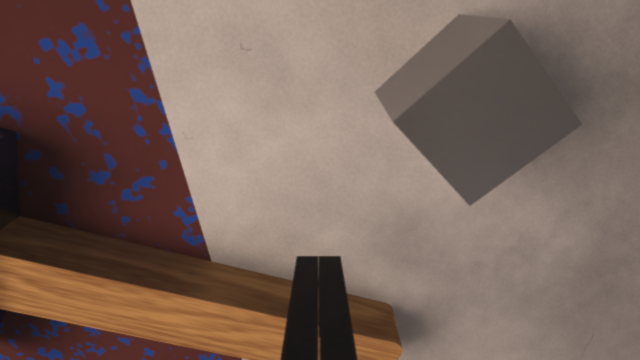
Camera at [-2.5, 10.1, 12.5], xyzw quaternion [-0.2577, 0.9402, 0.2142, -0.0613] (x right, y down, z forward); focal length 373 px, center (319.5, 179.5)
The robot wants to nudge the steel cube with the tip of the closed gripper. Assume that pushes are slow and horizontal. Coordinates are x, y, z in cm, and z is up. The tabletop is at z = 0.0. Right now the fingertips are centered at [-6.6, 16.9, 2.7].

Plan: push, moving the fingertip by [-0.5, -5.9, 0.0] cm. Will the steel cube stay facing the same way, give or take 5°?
No
